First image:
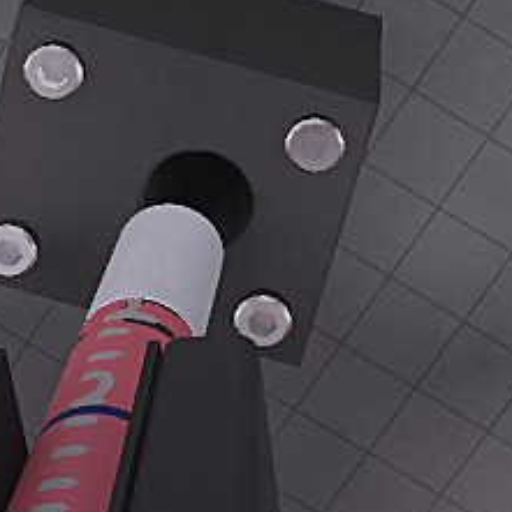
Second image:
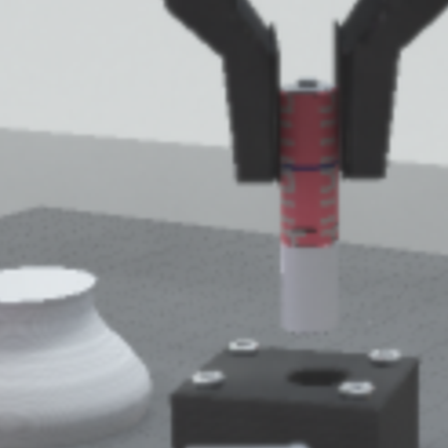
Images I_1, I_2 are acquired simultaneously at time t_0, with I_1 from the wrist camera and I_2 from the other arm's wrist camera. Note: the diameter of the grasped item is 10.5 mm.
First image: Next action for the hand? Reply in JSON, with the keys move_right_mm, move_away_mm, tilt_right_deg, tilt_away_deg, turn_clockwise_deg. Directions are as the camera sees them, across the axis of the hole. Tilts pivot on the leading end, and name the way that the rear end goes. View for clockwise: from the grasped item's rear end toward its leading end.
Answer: {"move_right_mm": 1.0, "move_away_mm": -0.6, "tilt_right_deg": -1, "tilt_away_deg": -2, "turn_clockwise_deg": 0}
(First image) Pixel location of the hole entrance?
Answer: x=197, y=204
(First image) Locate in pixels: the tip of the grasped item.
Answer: x=171, y=250
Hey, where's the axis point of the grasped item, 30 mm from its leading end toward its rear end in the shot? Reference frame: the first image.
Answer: x=101, y=462
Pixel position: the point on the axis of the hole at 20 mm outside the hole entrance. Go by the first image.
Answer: x=163, y=305
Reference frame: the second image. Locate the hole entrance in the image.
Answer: x=317, y=375
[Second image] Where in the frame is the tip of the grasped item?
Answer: x=310, y=326
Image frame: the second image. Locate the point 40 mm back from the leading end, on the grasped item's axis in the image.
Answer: x=307, y=109
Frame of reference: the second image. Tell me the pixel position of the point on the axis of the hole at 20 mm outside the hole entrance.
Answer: x=316, y=270
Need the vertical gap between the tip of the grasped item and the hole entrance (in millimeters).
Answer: 9.5 mm
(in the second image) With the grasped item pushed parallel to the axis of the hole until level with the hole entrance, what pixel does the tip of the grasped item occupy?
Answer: x=311, y=375
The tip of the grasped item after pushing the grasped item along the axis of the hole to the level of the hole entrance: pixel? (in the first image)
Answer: x=186, y=206
